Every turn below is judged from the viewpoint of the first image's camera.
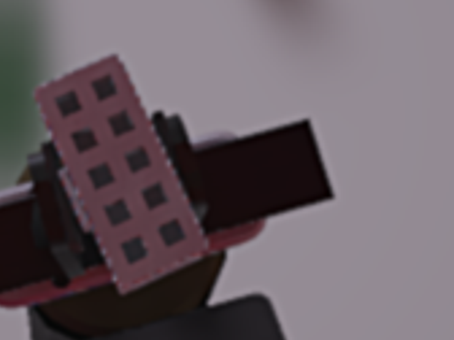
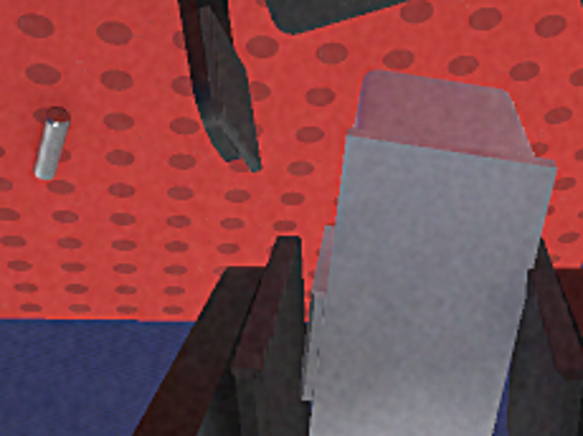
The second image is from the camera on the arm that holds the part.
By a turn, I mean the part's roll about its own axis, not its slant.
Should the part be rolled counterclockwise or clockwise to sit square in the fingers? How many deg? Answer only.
Clockwise, 8.9°
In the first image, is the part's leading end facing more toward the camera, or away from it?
Toward
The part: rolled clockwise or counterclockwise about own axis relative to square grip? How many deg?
Counterclockwise, 8.9°
